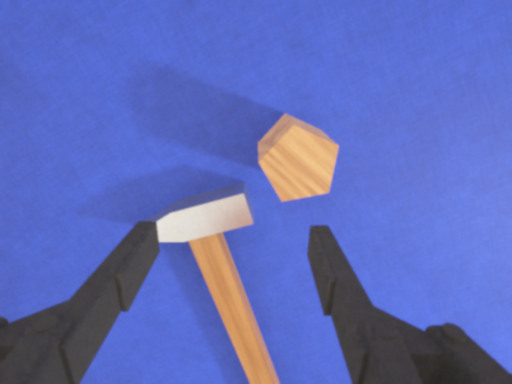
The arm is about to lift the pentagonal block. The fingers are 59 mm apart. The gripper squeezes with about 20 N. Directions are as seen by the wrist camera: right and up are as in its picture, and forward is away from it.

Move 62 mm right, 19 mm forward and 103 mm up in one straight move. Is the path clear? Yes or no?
Yes
